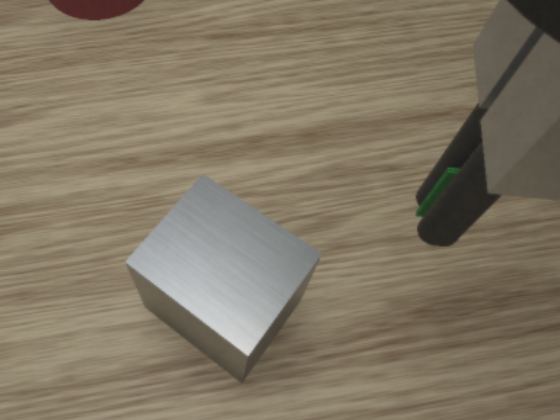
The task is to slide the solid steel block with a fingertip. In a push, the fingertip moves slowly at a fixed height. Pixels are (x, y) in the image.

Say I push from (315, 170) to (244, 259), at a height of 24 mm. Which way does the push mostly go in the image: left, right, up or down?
down

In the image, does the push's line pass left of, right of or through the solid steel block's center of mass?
Through it

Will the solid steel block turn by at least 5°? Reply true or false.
false
